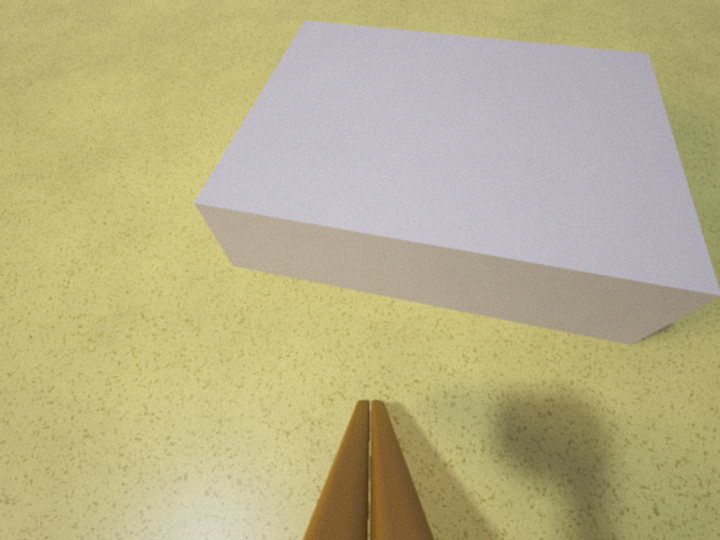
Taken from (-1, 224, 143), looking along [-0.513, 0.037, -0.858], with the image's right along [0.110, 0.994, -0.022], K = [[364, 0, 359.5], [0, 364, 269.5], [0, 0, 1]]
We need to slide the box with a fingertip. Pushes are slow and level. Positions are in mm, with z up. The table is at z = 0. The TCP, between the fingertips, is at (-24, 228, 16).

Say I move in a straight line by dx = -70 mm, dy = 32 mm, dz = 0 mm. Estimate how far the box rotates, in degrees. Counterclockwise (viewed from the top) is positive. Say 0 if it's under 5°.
0

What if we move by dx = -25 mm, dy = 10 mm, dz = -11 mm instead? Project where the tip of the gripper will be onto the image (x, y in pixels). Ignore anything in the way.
(388, 344)

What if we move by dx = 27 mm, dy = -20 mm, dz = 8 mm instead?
(308, 513)

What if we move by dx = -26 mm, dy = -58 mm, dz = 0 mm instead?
(202, 350)

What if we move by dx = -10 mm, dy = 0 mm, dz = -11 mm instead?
(367, 385)

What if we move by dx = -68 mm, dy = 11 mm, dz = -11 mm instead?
(375, 253)

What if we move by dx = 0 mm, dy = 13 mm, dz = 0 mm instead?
(408, 403)
